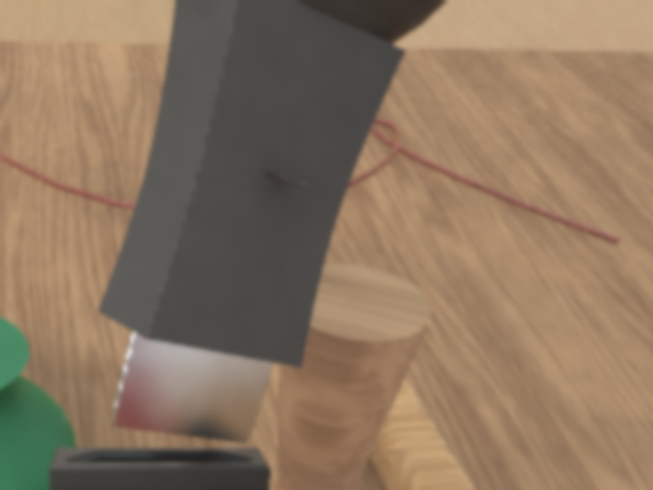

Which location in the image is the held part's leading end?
(174, 429)

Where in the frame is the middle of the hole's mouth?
(158, 455)

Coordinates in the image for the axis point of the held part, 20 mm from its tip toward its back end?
(220, 268)

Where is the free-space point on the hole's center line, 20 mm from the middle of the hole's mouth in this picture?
(160, 291)

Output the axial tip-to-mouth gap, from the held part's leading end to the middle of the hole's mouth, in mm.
3.3

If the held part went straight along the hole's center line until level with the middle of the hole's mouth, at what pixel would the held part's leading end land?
(174, 455)

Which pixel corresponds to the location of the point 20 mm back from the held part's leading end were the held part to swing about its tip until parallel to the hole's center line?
(176, 261)

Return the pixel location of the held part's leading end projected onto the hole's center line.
(159, 429)

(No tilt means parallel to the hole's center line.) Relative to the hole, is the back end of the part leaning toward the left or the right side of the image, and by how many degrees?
Toward the right side, 15 degrees

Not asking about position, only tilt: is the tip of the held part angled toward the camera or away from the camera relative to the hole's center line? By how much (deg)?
2 degrees away

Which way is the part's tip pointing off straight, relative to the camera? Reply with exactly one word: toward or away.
away

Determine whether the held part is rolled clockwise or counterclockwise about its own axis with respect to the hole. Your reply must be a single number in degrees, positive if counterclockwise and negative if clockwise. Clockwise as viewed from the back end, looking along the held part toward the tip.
27
